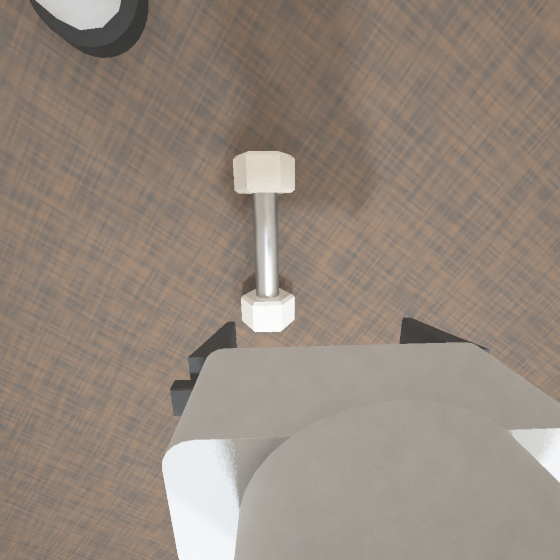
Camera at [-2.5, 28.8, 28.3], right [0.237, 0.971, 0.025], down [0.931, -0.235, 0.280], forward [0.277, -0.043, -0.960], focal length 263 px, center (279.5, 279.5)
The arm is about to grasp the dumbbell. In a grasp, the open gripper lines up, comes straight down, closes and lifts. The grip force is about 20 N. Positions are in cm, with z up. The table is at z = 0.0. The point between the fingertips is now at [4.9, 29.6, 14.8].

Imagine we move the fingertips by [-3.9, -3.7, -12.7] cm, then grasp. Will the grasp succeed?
Yes.

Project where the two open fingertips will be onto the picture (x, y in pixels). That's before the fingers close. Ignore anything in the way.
[206, 247] and [300, 246]

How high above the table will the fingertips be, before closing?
2.1 cm
